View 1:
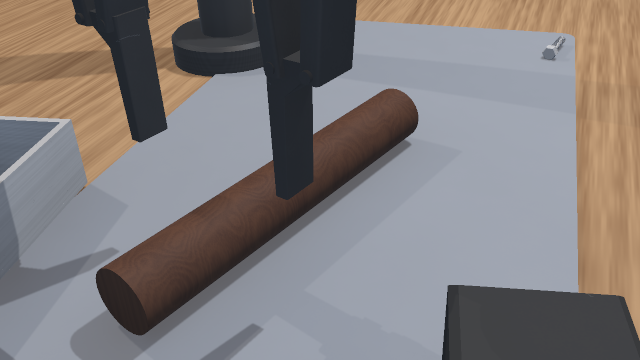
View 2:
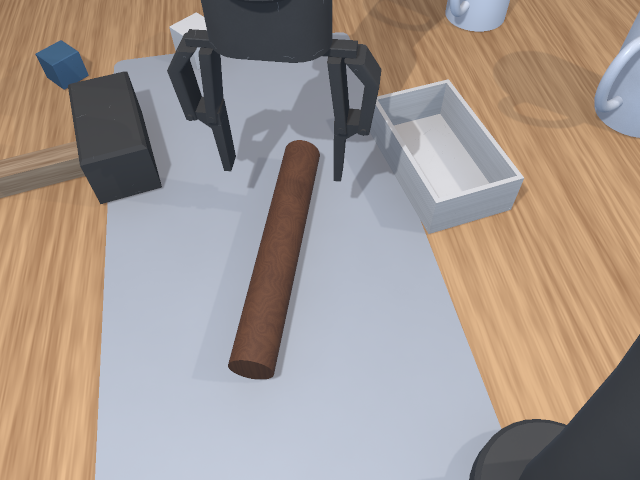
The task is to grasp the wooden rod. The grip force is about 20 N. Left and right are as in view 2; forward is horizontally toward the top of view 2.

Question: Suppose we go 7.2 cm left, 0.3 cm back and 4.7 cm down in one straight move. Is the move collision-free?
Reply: No
